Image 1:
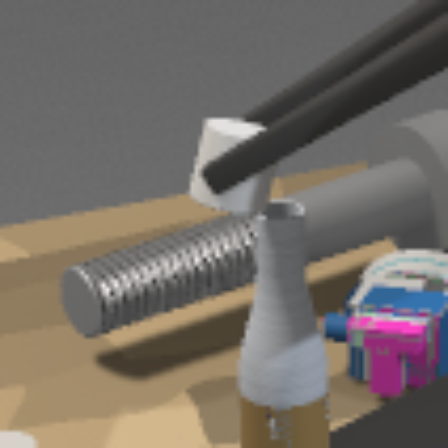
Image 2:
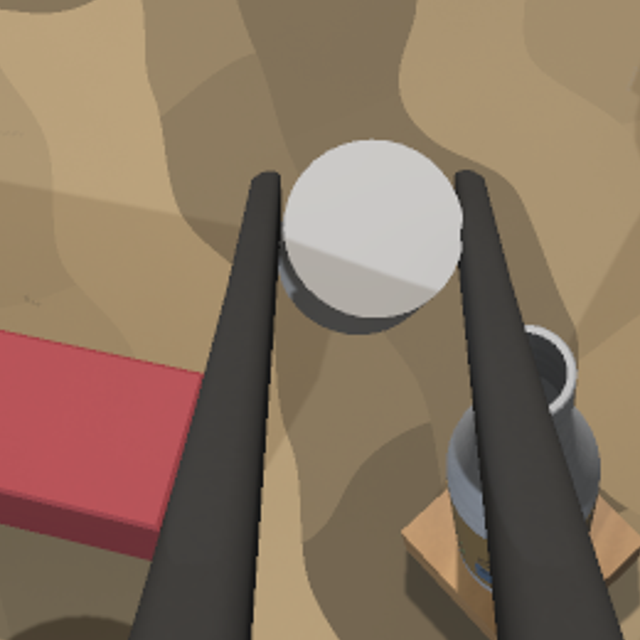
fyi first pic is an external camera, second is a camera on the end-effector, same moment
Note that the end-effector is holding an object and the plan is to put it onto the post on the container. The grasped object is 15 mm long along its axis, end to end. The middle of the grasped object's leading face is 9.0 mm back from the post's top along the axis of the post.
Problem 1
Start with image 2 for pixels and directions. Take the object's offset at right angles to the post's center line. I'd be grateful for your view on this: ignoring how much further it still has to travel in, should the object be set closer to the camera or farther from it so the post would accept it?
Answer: closer
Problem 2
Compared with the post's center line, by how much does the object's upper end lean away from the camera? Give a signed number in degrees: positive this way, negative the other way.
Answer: -15
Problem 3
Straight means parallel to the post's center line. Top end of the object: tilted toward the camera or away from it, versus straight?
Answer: Toward
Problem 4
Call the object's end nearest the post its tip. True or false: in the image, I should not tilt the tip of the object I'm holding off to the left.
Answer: True
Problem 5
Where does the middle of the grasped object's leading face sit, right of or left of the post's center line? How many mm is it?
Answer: left, 15 mm
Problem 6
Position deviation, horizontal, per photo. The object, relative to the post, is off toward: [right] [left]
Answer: Left
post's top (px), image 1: [280, 210]
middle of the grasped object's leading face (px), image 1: [227, 202]
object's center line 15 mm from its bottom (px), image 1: [244, 131]
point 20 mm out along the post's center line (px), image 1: [278, 120]
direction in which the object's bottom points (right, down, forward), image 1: [-0.18, 0.91, 0.37]
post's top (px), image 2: [524, 371]
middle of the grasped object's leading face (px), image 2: [357, 254]
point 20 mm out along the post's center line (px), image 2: [526, 300]
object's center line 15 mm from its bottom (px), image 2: [373, 228]
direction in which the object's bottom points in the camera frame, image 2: [-0.05, 0.16, 0.99]
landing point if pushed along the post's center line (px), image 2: [365, 288]
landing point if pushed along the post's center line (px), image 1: [228, 243]
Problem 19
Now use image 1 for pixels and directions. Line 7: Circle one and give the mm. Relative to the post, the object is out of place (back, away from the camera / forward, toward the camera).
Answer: Forward, toward the camera, 15 mm
